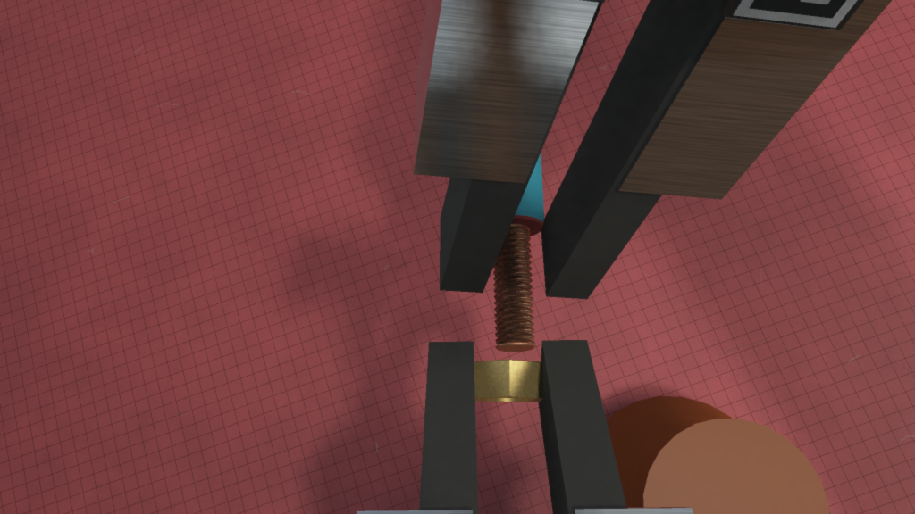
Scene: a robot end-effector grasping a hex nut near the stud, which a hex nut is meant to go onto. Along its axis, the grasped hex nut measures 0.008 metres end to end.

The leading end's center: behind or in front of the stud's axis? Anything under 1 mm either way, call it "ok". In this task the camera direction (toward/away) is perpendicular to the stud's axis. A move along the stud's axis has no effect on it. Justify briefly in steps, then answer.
Leading end at (507, 363), stud at (515, 348)
Gap along the axis ≈ 4.1 mm
Pushed straight on, it lands at (507, 347)
Its miss has a component of 1.5 px toward the viewer
Scale that way ≈ 0.74 px/mm
Offset = 1.5 / 0.74 = 2.0 mm
So: in front

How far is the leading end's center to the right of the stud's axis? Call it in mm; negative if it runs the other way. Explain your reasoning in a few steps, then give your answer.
Leading end at (507, 363), stud at (515, 348)
Gap along the axis ≈ 4.1 mm
Pushed straight on, it lands at (507, 347)
Its miss has a component of 8.2 px to the left
Scale that way ≈ 4.1 px/mm
Offset = 8.2 / 4.1 = 2.0 mm
So: -2.0

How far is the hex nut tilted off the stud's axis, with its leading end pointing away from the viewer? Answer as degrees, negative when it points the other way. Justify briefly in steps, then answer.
If it were straight, the hex nut would be seen about 81° from end-on
It's seen about 83° from end-on
Its back end leans 83 - 81 = 2° away from the viewer, so its leading end points toward the viewer
So: -2
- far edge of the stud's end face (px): (515, 352)
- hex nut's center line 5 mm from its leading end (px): (507, 384)
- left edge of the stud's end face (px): (495, 349)
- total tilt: 2 degrees
